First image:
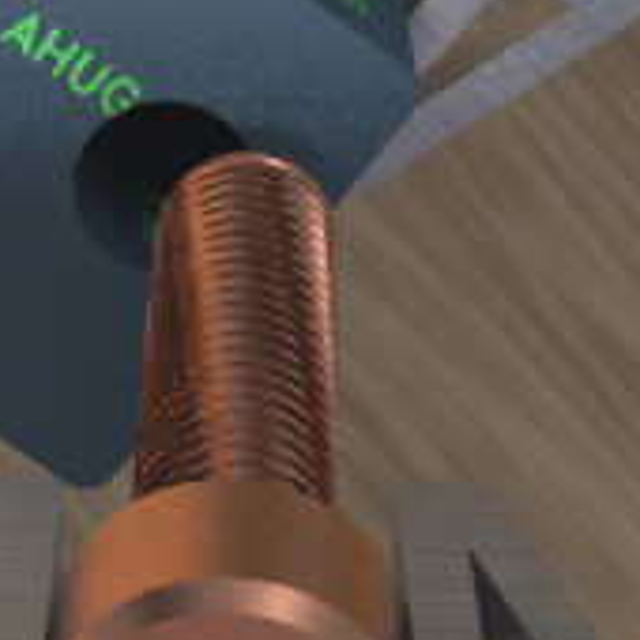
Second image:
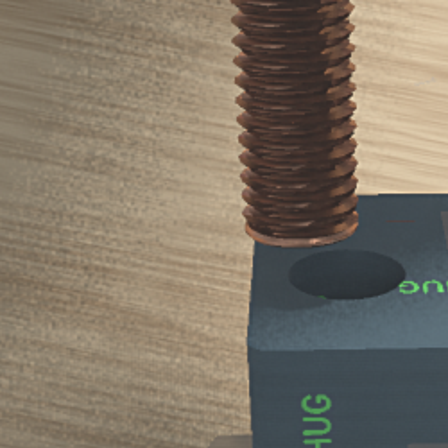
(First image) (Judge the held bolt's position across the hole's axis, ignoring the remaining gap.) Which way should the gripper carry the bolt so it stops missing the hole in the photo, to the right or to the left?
It should carry it to the left.

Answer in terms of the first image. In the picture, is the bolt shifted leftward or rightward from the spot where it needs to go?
It's shifted rightward.

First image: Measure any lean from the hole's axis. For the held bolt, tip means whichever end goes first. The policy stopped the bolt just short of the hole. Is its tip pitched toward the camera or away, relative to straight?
Its tip is pitched toward the camera.
